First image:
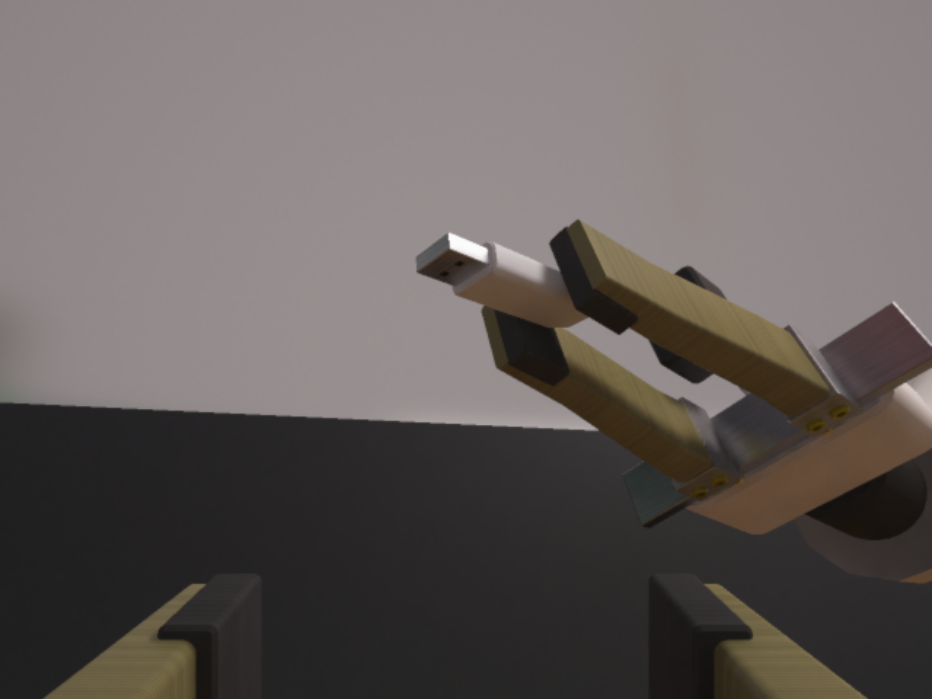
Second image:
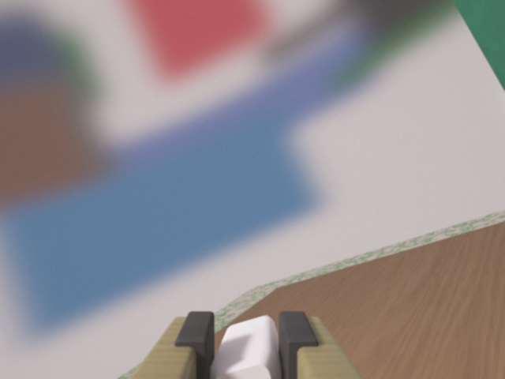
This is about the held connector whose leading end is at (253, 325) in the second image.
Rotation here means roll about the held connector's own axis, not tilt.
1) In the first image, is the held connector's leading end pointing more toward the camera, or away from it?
Toward
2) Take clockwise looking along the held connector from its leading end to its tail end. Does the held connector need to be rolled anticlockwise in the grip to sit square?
Yes
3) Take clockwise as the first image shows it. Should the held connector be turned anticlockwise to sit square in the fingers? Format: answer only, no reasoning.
Yes
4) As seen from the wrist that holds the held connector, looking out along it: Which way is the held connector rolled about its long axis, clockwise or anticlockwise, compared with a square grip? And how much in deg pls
Anticlockwise, 16.5°
